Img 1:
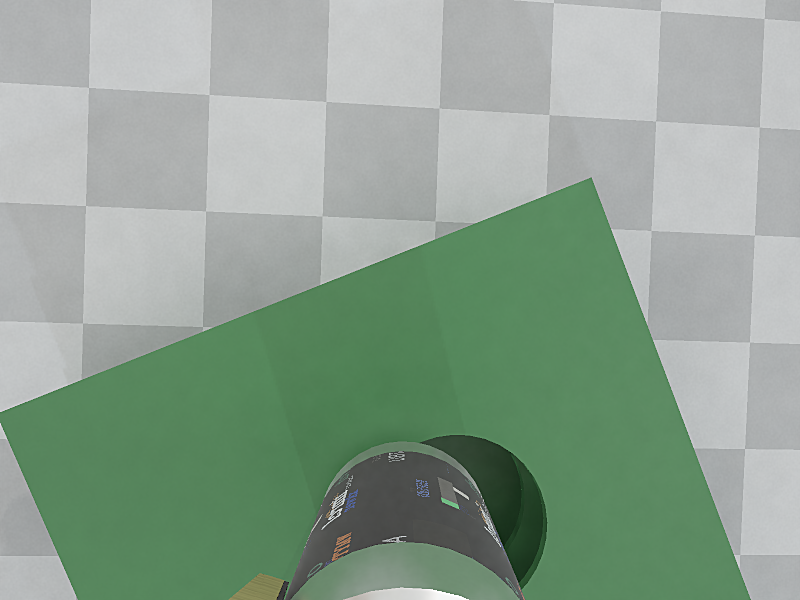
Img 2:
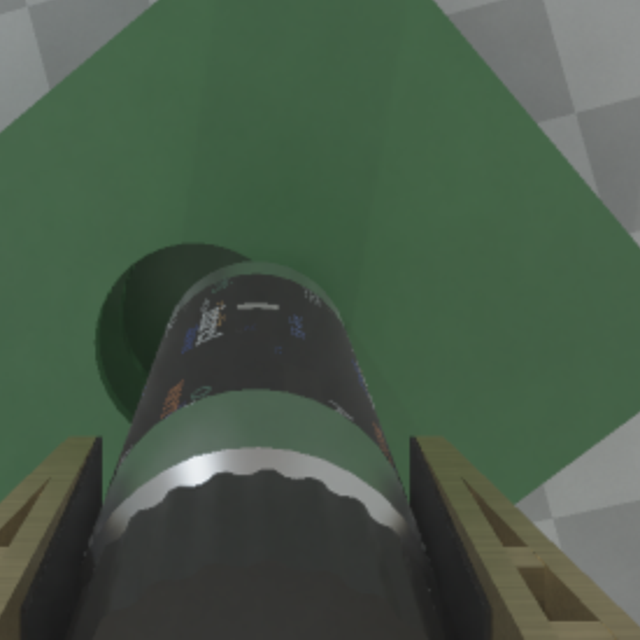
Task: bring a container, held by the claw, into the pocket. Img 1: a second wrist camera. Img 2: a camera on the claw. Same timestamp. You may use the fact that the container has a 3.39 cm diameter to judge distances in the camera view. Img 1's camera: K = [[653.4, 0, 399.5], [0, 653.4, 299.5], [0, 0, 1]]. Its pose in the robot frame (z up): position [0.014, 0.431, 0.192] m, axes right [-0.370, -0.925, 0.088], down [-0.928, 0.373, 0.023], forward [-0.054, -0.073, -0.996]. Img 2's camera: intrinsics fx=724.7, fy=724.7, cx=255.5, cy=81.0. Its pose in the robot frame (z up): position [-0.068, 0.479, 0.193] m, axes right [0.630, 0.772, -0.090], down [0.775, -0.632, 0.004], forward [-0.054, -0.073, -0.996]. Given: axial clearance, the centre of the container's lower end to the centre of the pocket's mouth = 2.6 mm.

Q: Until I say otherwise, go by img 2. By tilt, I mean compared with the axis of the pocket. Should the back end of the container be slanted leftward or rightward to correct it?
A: It should be slanted leftward.

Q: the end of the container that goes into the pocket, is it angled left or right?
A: left

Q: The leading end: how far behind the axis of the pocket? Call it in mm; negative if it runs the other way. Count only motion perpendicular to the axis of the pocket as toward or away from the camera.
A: -4.6

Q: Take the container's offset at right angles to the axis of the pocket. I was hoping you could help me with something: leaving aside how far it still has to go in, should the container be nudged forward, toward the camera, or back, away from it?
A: back

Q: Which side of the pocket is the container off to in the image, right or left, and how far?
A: Right, 10.7 mm

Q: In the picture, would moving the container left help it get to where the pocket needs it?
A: Yes

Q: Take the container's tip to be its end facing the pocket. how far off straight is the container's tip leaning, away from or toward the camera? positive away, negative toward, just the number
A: +2°

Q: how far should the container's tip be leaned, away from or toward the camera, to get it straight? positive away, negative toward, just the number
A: -2°

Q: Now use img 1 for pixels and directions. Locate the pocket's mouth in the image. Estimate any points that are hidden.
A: (455, 528)

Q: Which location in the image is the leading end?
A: (403, 521)

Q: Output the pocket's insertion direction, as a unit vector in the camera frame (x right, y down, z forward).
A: [-0.09, -0.02, 1.00]

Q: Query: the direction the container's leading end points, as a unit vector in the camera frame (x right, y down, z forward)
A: [0.00, 0.00, 1.00]

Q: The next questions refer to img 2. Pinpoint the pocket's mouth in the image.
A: (196, 347)

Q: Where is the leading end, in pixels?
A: (255, 350)

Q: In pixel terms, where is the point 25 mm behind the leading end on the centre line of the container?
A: (255, 411)

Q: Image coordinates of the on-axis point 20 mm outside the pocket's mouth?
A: (175, 392)

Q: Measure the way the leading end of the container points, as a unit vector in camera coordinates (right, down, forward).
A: [0.00, 0.00, 1.00]

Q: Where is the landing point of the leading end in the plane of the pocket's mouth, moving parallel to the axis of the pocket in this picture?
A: (257, 344)

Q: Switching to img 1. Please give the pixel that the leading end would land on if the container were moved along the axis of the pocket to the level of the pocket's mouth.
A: (401, 517)

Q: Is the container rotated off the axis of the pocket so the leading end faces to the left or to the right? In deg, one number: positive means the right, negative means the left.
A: +4

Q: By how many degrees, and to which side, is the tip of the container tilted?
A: 4° to the right
